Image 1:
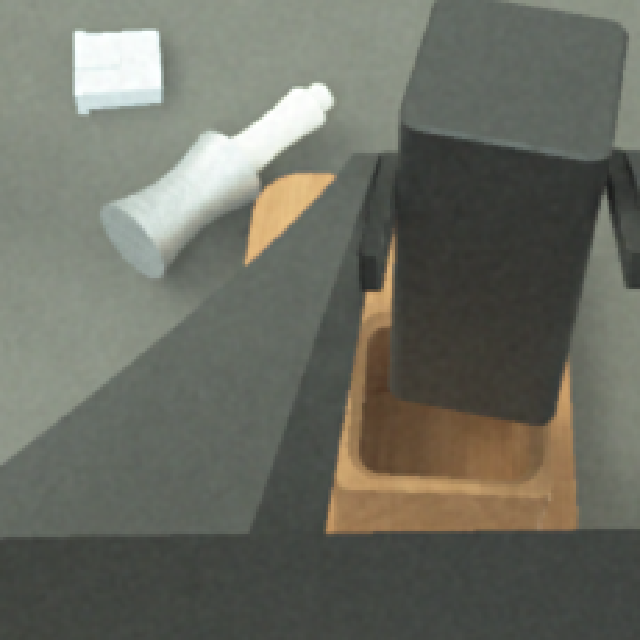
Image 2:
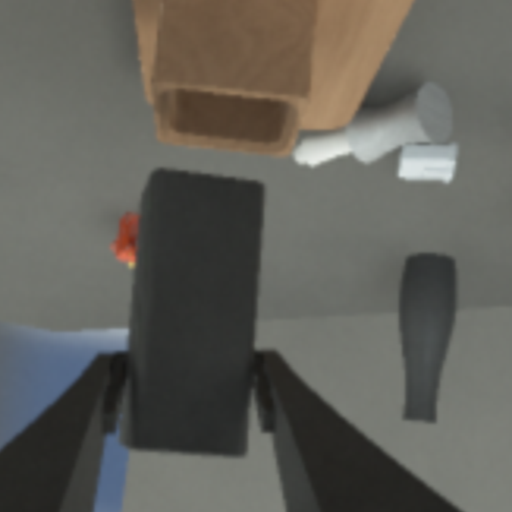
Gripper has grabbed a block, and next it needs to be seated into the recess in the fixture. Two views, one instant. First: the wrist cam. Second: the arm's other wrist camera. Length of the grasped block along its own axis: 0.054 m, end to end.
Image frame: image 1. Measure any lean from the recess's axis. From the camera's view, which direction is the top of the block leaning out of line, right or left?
Left
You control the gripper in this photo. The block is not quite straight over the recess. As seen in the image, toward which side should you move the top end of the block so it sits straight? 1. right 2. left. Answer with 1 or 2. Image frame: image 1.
1
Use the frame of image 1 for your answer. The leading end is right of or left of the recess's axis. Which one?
Right
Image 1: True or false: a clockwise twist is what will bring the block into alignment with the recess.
False
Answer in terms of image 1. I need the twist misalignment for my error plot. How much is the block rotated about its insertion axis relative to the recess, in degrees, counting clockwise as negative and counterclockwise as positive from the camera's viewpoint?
-10°
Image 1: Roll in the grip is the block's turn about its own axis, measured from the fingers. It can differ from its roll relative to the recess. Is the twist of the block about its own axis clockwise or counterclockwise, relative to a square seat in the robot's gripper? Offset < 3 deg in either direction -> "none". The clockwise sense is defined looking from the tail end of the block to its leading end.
Clockwise
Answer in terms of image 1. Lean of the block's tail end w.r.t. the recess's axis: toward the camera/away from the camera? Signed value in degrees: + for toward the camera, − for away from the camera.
-1
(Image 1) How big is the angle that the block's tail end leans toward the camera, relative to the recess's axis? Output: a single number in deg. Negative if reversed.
-1
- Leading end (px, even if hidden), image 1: (483, 344)
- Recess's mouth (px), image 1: (447, 394)
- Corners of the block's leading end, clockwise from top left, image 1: (422, 268), (570, 295), (550, 427), (387, 396)
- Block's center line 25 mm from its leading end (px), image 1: (497, 232)
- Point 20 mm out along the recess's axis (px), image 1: (460, 319)
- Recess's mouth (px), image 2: (226, 123)
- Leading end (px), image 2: (200, 190)
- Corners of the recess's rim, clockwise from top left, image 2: (165, 91), (292, 105), (277, 151), (169, 139)
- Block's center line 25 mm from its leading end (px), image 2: (190, 308)
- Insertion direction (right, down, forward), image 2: [0.11, -0.98, 0.16]
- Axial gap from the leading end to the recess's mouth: 15.6 mm
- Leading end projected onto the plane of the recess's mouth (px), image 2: (208, 120)
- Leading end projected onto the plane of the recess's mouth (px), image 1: (471, 401)
